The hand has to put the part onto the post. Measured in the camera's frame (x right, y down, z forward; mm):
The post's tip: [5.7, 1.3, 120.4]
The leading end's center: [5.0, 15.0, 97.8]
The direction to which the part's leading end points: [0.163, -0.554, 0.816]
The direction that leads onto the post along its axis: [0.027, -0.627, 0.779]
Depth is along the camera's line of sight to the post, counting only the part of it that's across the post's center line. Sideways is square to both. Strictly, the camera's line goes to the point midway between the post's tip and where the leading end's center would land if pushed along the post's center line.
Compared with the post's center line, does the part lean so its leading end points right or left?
right

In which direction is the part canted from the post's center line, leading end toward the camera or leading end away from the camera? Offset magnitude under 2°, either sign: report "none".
away

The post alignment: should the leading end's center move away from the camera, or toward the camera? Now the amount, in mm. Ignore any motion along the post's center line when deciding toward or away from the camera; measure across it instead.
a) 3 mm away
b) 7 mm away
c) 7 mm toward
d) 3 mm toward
a
